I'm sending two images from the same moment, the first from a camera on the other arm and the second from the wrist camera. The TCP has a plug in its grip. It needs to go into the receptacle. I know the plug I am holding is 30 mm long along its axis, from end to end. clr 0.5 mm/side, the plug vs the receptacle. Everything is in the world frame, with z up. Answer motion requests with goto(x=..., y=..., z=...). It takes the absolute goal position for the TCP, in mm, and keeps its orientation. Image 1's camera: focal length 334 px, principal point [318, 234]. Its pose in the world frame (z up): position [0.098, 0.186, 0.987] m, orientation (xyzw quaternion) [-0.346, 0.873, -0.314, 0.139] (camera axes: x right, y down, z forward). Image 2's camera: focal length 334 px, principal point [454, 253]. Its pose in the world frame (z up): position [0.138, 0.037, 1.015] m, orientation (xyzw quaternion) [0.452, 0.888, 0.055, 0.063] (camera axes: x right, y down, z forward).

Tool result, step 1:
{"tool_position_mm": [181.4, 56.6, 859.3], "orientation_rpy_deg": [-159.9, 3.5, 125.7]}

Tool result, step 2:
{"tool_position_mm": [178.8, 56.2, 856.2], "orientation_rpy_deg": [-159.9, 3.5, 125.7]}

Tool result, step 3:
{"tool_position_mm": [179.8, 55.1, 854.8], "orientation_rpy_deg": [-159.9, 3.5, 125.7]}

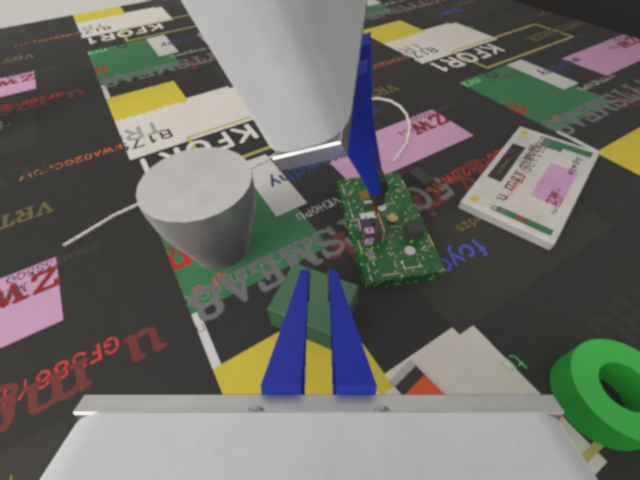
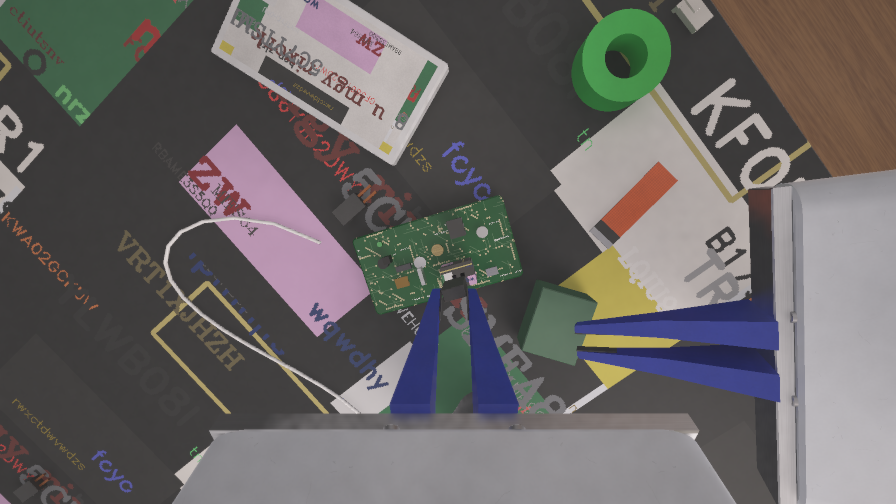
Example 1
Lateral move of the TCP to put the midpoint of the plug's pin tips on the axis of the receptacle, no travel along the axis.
goto(x=179.7, y=55.5, z=854.8)
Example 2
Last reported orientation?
[-159.9, 3.5, 125.7]
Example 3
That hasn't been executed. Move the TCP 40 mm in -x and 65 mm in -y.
goto(x=139.8, y=-9.9, z=854.8)
